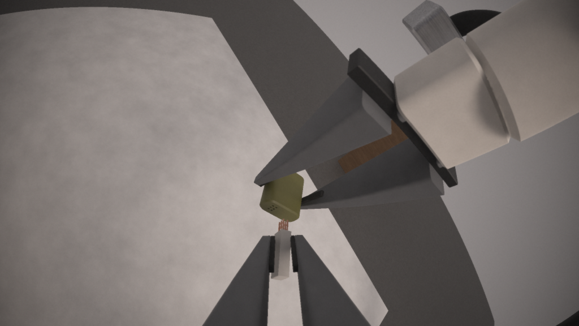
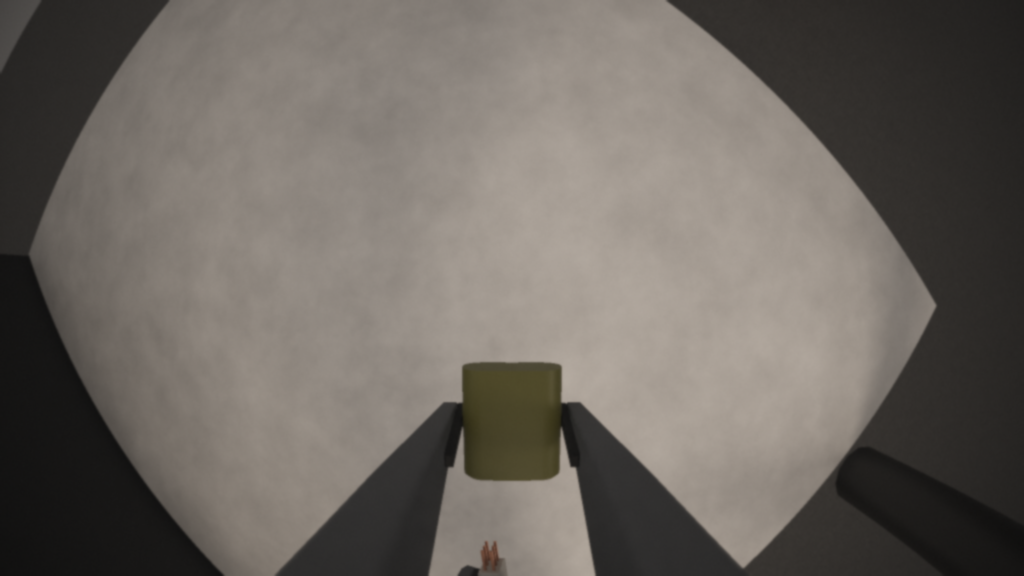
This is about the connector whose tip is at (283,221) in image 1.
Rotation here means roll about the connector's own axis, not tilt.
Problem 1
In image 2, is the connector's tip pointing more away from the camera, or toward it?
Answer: Toward
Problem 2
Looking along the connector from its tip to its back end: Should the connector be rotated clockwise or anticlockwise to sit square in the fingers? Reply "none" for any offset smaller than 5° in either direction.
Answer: Clockwise
